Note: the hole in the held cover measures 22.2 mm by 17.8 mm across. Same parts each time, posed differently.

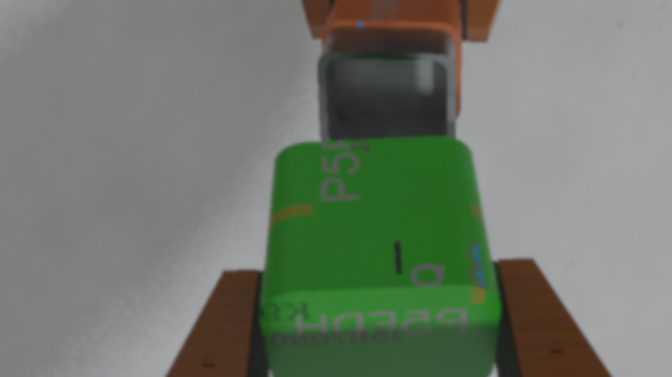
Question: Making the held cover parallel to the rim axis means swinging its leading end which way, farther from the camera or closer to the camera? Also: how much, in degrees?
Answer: 17 degrees farther
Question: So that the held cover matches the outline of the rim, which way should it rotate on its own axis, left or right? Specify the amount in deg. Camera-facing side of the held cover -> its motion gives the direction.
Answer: 0 degrees
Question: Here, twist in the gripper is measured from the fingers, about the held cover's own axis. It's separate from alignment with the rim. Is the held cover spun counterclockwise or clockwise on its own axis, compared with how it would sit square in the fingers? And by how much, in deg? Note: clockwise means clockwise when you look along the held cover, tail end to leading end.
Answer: 0 degrees
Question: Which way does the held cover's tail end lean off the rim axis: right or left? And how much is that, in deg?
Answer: 9 degrees right
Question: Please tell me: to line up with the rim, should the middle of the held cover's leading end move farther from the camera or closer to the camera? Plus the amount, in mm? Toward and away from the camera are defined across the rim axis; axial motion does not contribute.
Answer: 2 mm closer
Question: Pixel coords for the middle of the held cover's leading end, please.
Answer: [374, 192]
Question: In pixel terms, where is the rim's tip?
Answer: [386, 104]

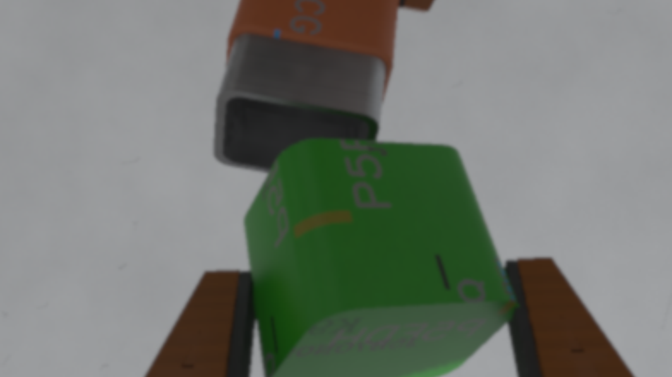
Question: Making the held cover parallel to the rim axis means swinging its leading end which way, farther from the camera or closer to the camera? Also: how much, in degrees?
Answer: 0 degrees
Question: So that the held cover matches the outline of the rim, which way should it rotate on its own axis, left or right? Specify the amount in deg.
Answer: 14 degrees left
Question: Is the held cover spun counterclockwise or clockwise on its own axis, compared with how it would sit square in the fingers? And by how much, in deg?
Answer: 26 degrees clockwise
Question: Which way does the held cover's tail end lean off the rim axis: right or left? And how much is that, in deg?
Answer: 19 degrees right
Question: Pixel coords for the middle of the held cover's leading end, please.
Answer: [352, 187]
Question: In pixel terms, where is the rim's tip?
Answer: [293, 141]

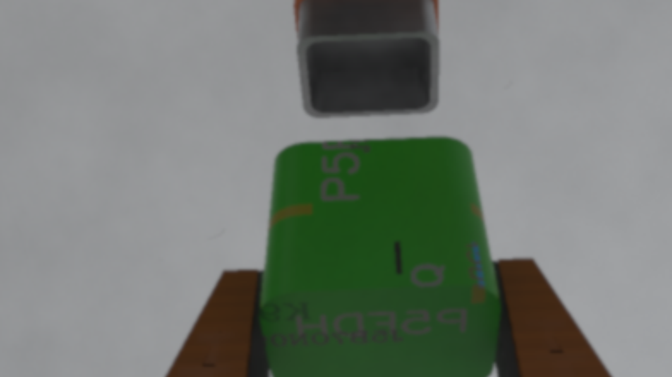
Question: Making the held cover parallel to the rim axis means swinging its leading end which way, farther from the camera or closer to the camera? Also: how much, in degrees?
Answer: 0 degrees
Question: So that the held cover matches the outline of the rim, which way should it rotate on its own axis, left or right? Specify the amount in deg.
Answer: 0 degrees
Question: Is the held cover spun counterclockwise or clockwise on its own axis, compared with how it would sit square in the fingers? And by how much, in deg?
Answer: 0 degrees
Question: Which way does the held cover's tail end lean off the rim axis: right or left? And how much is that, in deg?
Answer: 0 degrees
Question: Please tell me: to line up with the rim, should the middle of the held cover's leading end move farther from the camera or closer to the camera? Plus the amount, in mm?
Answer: 0 mm
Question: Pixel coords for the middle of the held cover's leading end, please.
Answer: [374, 192]
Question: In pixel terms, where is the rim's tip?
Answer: [369, 76]
